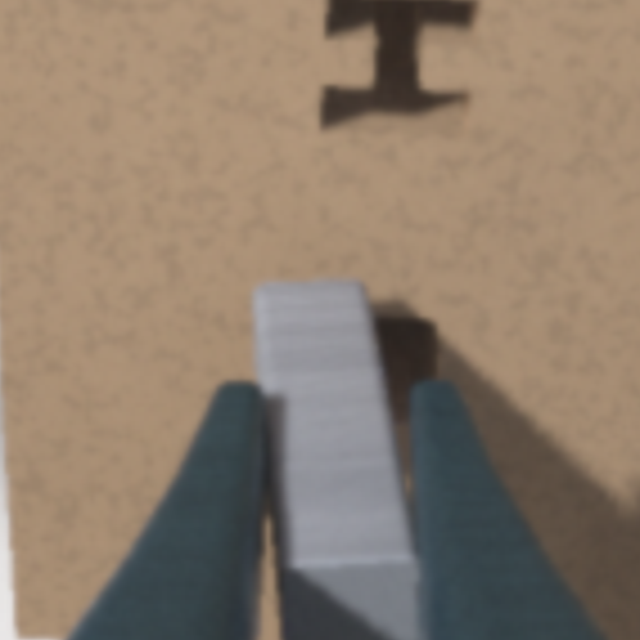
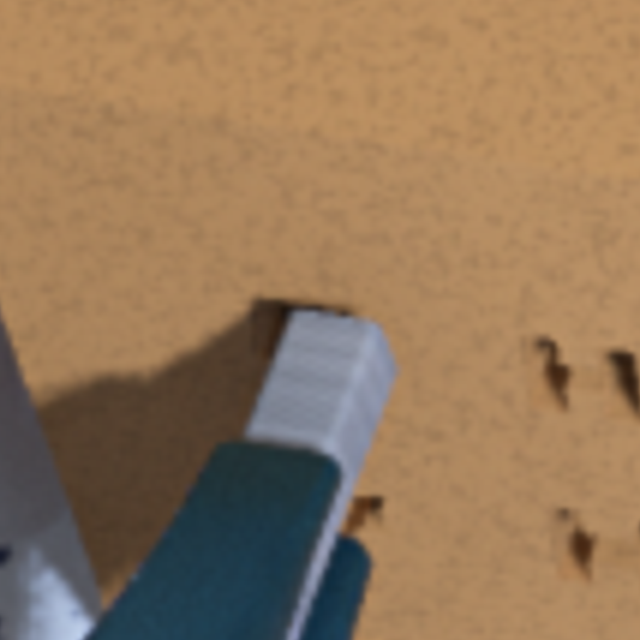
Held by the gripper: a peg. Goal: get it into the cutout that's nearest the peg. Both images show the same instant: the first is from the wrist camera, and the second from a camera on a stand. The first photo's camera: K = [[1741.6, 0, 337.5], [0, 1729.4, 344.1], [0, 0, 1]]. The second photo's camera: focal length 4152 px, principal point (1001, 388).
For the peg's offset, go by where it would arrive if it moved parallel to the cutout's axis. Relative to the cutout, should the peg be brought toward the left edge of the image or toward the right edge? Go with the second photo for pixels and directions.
It should be brought toward the left edge.
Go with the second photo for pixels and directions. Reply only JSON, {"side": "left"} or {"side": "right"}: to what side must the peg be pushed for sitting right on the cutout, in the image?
{"side": "left"}
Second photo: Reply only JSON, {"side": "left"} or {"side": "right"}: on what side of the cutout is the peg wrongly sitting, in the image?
{"side": "right"}
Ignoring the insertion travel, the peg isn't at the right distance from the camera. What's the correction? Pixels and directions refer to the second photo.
Move it farther from the camera.
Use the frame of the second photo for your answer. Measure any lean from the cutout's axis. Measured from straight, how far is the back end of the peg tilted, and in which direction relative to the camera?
5.8°, away from the camera
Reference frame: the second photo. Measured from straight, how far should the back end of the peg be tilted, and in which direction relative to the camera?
5.8°, toward the camera
